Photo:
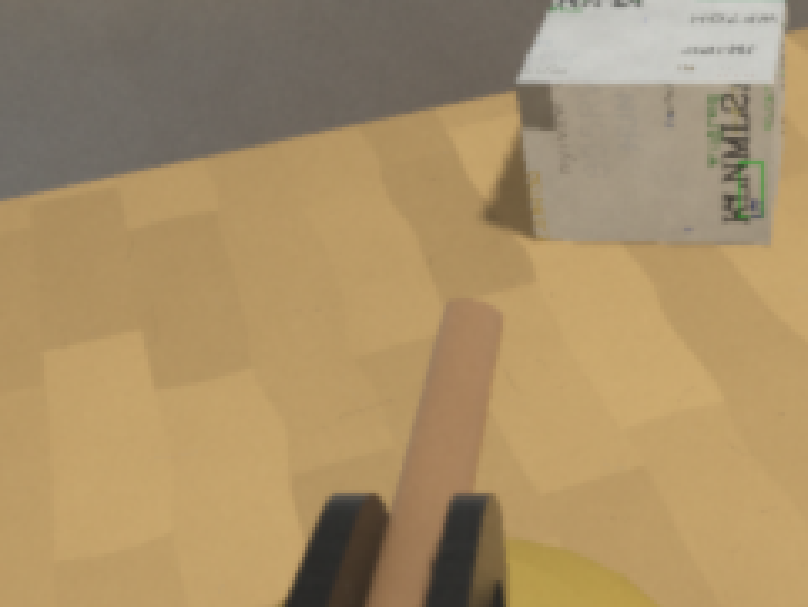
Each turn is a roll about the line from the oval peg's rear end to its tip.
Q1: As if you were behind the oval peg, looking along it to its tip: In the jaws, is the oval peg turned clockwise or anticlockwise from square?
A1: clockwise
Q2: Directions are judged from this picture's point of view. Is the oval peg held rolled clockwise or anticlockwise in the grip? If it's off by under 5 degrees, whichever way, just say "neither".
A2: clockwise
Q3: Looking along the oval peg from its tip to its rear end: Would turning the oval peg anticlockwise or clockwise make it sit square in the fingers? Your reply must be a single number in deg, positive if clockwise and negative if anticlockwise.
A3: 14
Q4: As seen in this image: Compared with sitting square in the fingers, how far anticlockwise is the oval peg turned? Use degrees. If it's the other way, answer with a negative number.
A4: -14
